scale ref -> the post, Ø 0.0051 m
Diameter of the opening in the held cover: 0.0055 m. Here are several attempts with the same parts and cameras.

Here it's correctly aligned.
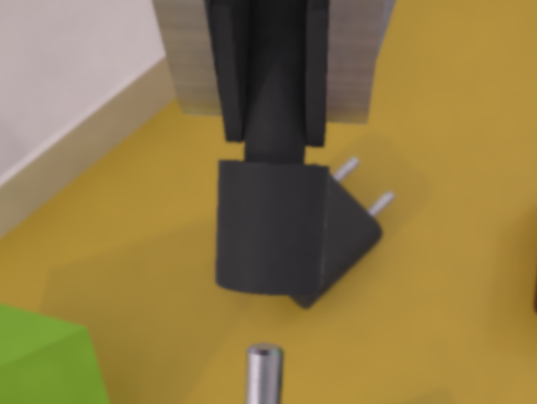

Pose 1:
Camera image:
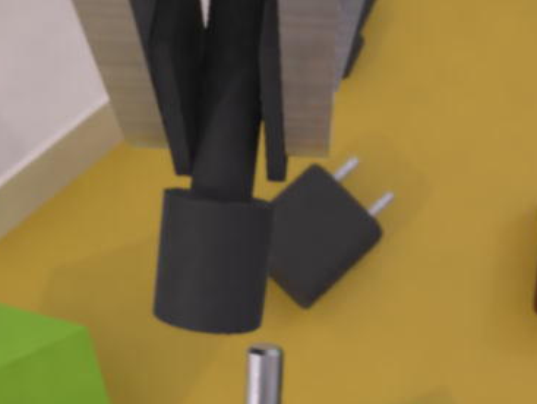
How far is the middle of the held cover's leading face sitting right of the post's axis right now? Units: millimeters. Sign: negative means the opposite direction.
-8
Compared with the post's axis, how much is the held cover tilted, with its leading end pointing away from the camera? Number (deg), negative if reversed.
2
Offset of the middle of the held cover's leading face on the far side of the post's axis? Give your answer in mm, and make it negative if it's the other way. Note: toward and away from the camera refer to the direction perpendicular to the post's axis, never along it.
-3
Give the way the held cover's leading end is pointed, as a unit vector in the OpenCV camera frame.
[-0.14, 0.94, 0.32]

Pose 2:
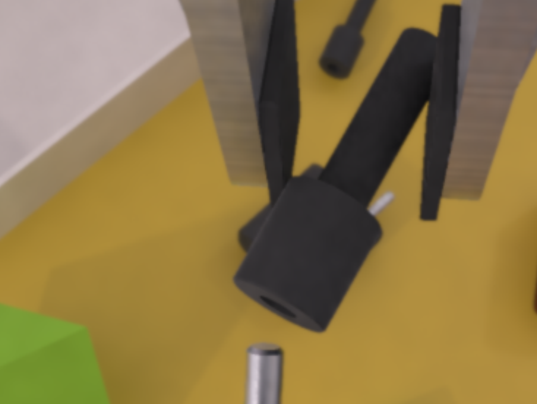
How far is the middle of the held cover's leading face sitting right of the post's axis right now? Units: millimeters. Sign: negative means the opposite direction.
1
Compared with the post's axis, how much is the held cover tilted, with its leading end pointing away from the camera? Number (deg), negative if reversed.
-21
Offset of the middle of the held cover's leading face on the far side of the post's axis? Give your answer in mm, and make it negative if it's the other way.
0
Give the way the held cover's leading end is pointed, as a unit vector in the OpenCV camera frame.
[-0.49, 0.87, -0.08]

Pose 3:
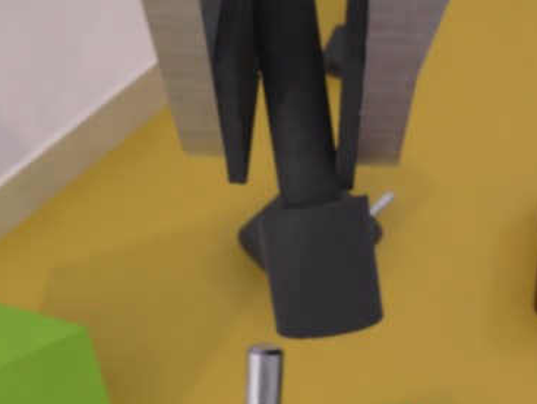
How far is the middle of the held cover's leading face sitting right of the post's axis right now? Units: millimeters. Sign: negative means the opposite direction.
8
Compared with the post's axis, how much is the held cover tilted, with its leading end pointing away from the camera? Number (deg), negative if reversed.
-1
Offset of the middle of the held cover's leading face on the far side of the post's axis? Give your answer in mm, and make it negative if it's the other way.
-3
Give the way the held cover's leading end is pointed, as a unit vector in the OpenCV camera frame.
[0.15, 0.95, 0.27]

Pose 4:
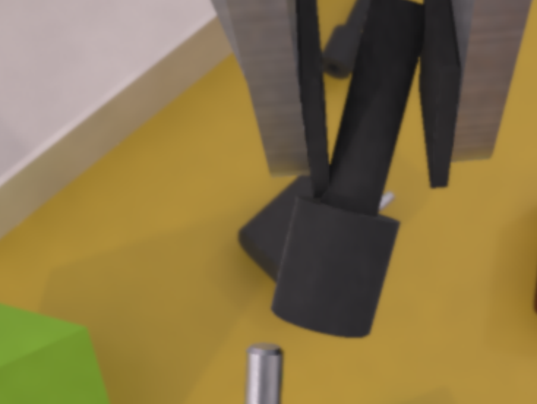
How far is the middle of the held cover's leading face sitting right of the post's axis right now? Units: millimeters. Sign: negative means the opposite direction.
7
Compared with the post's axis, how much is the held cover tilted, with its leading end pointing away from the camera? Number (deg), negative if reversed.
1
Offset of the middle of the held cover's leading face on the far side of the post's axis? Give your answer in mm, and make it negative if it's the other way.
3
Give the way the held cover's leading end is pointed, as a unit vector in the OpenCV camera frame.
[-0.23, 0.93, 0.29]

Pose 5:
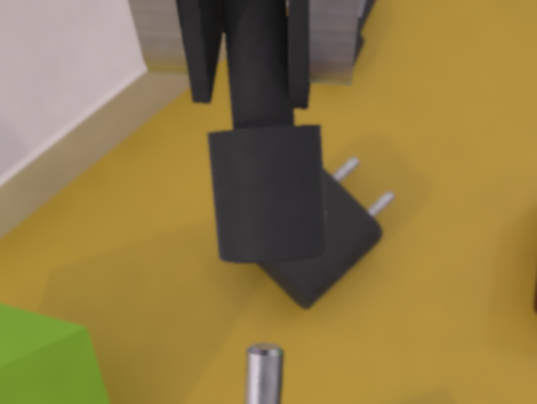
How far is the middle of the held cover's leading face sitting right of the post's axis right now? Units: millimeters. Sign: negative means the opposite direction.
0
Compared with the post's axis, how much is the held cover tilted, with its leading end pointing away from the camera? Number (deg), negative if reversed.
-1
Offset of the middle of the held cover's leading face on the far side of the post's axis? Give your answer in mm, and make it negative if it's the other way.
-1
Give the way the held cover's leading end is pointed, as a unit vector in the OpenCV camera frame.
[0.07, 0.96, 0.28]

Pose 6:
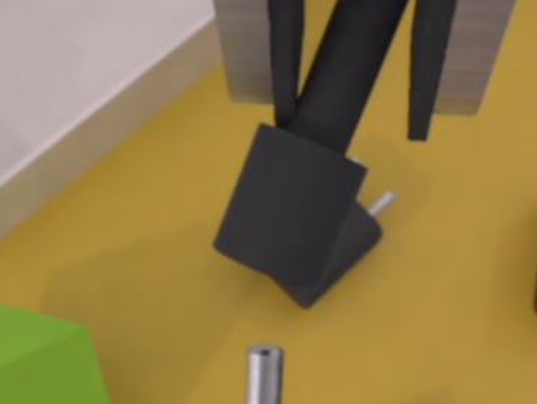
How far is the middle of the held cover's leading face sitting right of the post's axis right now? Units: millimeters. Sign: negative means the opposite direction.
-1
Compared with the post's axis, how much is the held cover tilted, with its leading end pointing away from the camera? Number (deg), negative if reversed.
-3
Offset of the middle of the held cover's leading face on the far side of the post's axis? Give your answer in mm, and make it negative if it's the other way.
-6
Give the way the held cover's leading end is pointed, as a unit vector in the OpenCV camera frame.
[-0.38, 0.90, 0.21]

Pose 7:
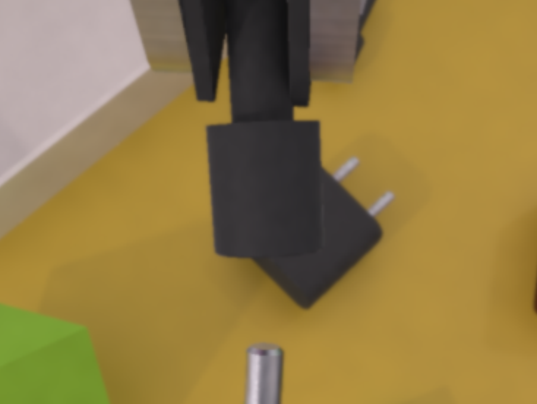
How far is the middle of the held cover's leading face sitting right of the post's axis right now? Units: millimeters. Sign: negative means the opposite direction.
0
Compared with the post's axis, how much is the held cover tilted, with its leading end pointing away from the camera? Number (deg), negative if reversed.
-1
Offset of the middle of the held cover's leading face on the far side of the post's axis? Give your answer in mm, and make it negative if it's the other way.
-1
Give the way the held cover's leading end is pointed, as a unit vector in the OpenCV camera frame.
[0.04, 0.96, 0.28]
